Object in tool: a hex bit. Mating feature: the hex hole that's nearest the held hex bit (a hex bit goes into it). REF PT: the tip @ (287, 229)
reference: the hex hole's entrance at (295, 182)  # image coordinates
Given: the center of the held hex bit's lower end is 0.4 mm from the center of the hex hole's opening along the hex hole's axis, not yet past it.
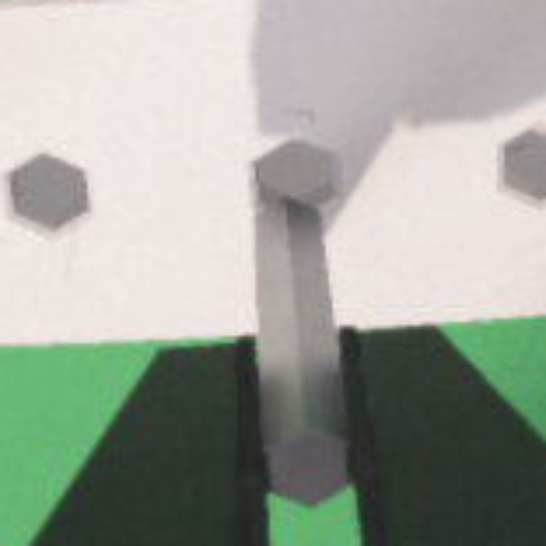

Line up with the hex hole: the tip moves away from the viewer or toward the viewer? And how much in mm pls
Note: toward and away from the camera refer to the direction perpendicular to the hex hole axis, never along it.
toward, 3.5 mm
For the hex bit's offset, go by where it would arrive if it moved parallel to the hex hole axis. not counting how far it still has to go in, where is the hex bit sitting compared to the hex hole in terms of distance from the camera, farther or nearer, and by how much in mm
farther, 3.5 mm
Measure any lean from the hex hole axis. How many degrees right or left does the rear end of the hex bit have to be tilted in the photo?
2° left.
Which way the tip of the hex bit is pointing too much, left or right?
It points too much to the left.
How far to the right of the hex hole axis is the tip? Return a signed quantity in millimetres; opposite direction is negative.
-0.6
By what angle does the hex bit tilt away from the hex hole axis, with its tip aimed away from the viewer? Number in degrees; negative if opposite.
5
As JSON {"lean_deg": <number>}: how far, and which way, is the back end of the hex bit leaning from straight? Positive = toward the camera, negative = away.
{"lean_deg": 5}
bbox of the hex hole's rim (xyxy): [254, 143, 335, 219]
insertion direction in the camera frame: [0.01, -0.30, 0.95]
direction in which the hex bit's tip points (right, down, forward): [-0.02, -0.21, 0.98]
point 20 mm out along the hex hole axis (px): (299, 336)
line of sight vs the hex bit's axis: 24°
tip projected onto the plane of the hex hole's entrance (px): (287, 226)
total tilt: 5°
